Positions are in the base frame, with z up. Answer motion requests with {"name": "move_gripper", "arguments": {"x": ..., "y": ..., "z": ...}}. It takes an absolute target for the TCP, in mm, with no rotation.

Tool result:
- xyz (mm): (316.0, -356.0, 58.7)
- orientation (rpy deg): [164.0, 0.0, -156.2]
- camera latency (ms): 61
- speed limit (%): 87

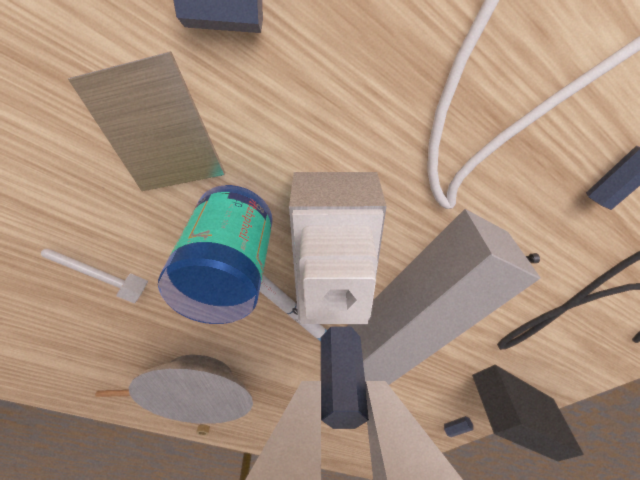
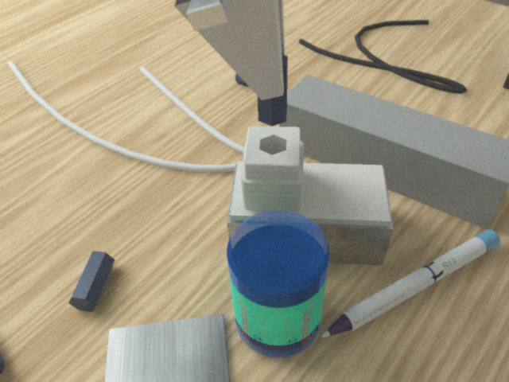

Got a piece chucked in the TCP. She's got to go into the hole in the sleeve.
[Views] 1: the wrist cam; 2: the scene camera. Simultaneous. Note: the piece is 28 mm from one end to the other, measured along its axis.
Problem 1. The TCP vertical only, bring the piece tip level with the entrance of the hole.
{"name": "move_gripper", "arguments": {"x": 316.0, "y": -356.0, "z": 42.4}}
